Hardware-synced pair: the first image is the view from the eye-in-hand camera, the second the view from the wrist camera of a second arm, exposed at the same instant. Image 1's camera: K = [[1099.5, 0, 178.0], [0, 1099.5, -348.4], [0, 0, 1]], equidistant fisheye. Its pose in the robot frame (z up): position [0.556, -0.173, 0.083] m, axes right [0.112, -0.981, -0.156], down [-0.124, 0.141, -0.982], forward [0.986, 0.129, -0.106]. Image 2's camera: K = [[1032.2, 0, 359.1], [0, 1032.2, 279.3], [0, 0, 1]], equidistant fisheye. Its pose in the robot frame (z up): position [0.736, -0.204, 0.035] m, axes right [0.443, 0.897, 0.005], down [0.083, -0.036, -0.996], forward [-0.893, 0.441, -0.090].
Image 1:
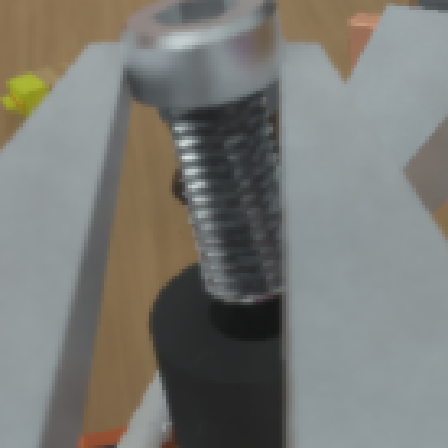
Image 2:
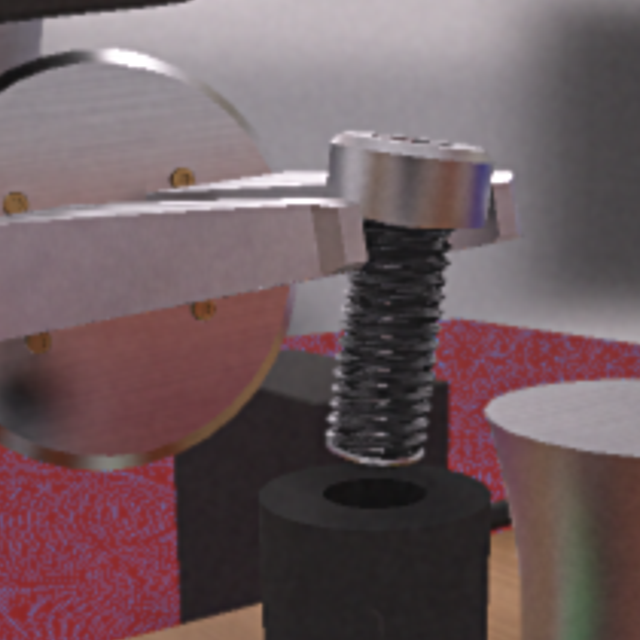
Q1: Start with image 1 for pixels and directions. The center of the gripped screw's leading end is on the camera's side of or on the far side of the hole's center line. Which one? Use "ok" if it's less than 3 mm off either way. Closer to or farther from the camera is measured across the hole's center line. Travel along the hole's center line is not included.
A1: ok

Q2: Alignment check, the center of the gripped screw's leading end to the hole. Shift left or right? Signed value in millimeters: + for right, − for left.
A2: +0.1

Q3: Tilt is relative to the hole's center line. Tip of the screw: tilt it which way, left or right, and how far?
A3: 3° to the left

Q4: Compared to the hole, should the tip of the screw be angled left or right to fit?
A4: Left.

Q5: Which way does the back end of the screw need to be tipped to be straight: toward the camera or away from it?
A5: The back end needs to be tipped toward the camera.

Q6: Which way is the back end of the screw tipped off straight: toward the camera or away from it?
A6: The back end is tipped away from the camera.
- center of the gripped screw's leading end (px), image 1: [253, 279]
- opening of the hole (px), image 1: [258, 308]
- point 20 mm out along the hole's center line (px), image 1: [234, 158]
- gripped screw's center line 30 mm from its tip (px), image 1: [196, 17]
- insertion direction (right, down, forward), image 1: [0.15, 0.98, 0.11]
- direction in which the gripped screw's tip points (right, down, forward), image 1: [0.20, 0.98, -0.04]
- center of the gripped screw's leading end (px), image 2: [374, 450]
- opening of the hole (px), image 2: [375, 492]
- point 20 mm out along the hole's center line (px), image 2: [374, 294]
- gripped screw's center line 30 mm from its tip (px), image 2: [413, 148]
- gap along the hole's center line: 4.4 mm
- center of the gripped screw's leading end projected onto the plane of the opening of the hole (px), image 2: [374, 492]
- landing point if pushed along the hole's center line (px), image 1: [258, 309]

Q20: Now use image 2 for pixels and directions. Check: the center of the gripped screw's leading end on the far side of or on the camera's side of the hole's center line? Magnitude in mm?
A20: far side, 0.2 mm
